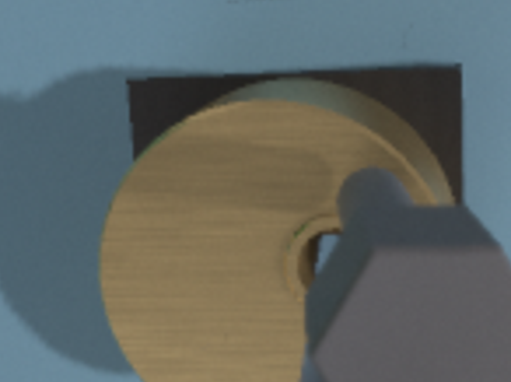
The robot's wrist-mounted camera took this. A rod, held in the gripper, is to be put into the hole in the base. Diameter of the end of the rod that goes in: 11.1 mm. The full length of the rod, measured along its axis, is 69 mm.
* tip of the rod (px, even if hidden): (371, 200)
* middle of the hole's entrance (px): (337, 267)
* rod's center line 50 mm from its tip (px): (409, 293)
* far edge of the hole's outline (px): (324, 303)
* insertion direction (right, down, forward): [0.16, -0.22, 0.96]
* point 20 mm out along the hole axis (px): (321, 309)
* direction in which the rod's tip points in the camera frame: [-0.01, -0.17, 0.99]
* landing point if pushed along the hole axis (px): (375, 188)
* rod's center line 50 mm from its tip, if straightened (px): (331, 315)
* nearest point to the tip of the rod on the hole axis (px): (331, 283)
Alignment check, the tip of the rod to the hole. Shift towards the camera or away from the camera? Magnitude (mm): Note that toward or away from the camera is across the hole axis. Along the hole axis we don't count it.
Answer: away, 15 mm
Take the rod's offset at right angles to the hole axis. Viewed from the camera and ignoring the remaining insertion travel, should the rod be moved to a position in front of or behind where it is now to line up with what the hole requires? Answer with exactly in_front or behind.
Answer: behind
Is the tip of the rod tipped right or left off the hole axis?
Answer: left
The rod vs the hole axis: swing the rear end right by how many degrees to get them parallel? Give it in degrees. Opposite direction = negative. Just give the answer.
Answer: -8
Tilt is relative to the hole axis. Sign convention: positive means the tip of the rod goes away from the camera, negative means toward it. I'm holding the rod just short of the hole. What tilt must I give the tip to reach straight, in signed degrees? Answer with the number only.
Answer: -6
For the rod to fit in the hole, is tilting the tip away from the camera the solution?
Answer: No
